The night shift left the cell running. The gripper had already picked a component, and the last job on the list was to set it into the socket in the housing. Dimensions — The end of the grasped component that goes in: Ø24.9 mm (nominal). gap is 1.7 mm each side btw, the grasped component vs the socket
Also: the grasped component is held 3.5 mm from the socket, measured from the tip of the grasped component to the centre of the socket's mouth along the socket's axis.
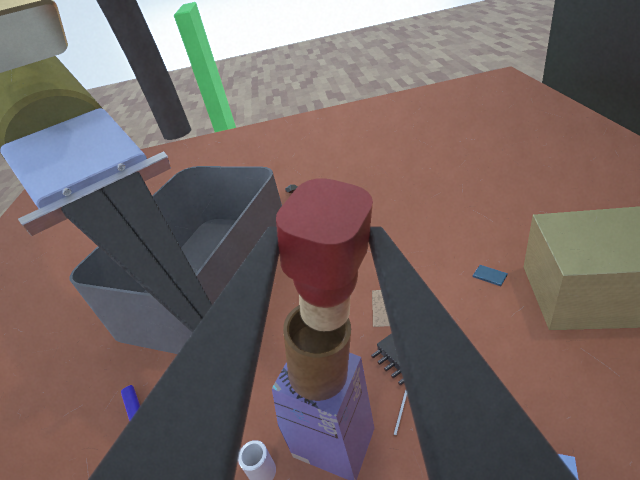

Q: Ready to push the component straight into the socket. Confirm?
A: No. Move the component 3.9 mm left and 7.1 mm to the near side. Then push it straight in.

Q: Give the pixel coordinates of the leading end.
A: (324, 311)

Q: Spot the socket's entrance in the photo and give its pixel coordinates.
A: (317, 327)

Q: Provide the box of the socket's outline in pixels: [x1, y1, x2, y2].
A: [288, 304, 345, 352]

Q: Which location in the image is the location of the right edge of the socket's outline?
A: (345, 327)

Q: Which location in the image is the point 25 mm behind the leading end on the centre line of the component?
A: (325, 278)

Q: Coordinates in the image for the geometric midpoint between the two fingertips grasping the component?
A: (325, 232)

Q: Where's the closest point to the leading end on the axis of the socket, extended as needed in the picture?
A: (317, 323)

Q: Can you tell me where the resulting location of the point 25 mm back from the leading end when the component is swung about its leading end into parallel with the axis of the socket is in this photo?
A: (325, 278)

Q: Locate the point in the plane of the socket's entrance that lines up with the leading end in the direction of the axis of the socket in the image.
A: (324, 315)
